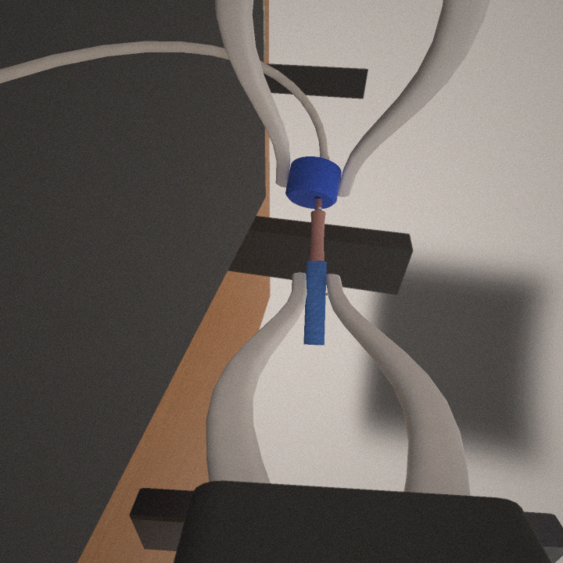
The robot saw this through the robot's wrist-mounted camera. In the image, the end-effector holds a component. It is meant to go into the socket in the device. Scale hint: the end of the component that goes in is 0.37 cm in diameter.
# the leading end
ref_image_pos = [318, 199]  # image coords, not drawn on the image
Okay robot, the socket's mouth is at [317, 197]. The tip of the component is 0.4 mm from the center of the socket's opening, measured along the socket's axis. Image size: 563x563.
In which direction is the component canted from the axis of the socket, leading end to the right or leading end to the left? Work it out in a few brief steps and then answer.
Leading end at [318, 199]
50 mm back along its center line: [315, 290]
If it were straight, that would be at [302, 289]
The difference has a component of 13.2 px to the right
At about 1.91 px/mm, that's 13.2 / 1.91 = 6.9 mm
Its rear end leans asin(6.9 / 50) = 8° that way, so its leading end points to the left
=> left
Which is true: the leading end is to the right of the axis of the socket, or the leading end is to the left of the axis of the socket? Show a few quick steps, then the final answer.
Leading end at [318, 199], socket at [317, 197]
Gap along the axis ≈ 0.4 mm
Pushed straight in, it lands at [318, 199]
Its miss has a component of 1.8 px to the right
Scale that way ≈ 1.84 px/mm
Offset = 1.8 / 1.84 = 1.0 mm
=> right
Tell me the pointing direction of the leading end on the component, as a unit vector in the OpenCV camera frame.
[0.05, -0.99, 0.14]
